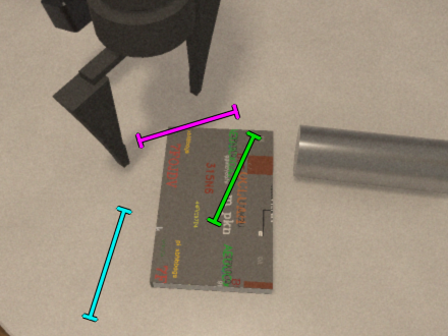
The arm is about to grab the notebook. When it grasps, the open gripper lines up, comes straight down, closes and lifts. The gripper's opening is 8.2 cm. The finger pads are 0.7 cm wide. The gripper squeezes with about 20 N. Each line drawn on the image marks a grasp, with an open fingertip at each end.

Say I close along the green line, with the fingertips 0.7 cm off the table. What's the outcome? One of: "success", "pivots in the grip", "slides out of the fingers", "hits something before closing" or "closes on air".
hits something before closing
